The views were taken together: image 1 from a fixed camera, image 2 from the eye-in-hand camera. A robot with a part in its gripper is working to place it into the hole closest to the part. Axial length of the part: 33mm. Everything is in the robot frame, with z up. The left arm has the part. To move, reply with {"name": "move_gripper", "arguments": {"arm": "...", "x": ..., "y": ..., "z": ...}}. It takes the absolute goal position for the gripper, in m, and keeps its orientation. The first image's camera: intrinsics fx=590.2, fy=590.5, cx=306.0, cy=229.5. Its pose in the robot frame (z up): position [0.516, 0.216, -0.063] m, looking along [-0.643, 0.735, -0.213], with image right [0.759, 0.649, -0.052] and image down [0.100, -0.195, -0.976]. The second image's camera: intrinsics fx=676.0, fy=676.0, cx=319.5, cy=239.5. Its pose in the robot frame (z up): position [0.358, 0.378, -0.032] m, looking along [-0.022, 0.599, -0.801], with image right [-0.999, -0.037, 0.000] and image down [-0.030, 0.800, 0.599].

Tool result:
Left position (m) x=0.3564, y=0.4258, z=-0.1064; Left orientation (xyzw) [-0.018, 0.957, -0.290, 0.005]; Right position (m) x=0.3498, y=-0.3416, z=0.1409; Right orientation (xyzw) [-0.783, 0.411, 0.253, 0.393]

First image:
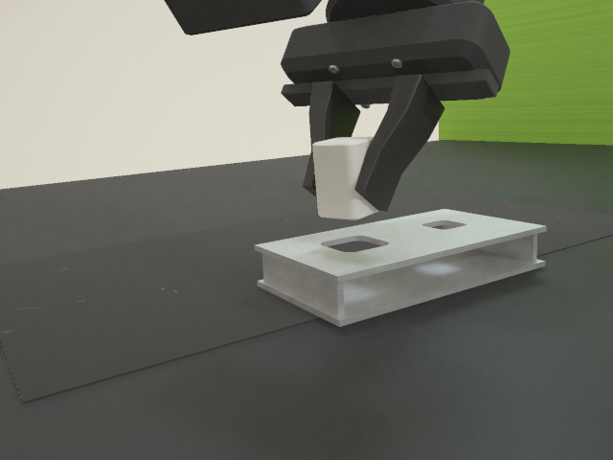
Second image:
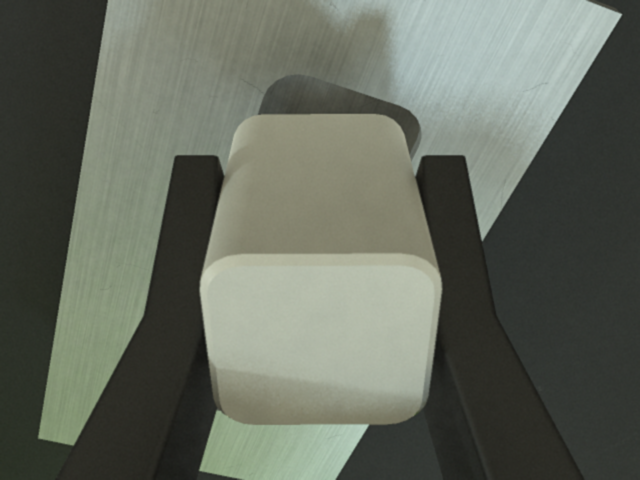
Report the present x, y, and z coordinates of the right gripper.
x=0.3498, y=-0.3416, z=0.1409
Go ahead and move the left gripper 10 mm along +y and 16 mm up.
{"name": "move_gripper", "arguments": {"arm": "left", "x": 0.3564, "y": 0.4358, "z": -0.0904}}
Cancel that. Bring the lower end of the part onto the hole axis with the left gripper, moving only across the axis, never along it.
{"name": "move_gripper", "arguments": {"arm": "left", "x": 0.3550, "y": 0.4304, "z": -0.1064}}
